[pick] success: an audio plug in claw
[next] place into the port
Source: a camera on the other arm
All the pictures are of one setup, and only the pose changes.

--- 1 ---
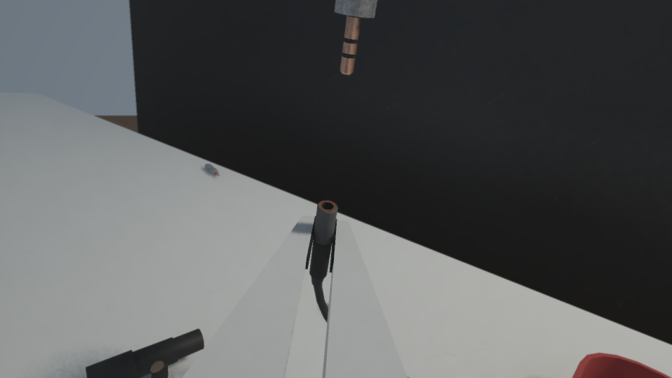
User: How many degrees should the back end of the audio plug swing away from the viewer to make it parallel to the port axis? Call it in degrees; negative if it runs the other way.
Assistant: 0.0

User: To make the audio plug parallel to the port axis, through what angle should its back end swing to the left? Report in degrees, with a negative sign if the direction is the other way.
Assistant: 0.0
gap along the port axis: 45 mm

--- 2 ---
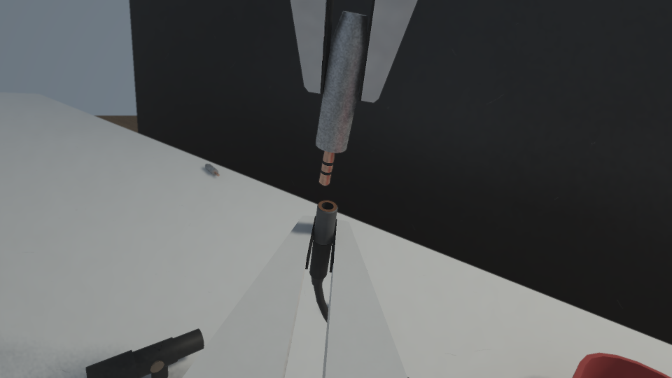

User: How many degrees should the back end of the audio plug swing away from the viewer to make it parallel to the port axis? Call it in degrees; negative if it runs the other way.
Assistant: -1.9

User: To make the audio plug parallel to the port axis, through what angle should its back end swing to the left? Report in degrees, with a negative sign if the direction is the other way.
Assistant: 2.7
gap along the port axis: 8 mm

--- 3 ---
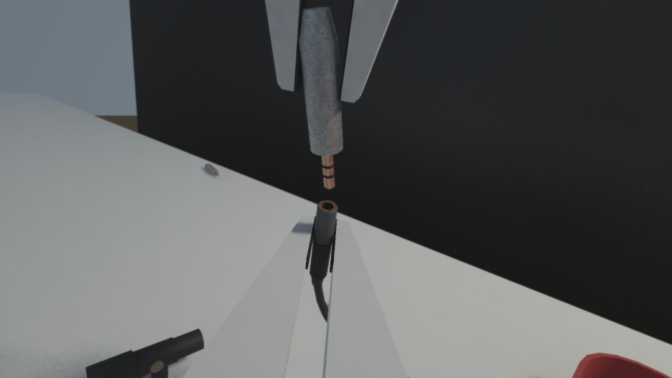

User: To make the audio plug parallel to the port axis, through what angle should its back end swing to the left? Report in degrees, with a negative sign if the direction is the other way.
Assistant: -10.2
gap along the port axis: 9 mm

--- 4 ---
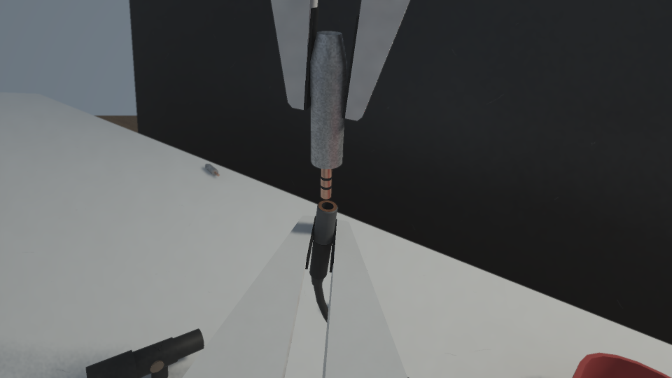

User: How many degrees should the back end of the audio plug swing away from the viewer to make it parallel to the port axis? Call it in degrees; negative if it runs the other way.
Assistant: 0.6

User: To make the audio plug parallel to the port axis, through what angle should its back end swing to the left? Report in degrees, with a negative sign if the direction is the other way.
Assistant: -5.2
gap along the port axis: 3 mm

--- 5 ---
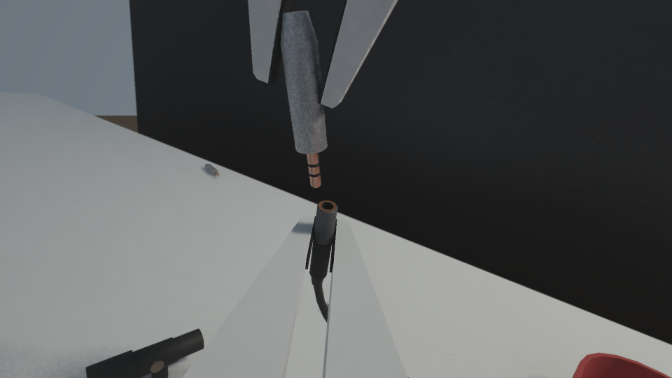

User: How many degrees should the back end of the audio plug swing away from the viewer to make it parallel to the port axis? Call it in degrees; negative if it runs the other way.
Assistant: -1.9

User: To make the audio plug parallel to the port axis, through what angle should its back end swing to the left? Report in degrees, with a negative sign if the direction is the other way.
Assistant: -11.3
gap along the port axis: 7 mm
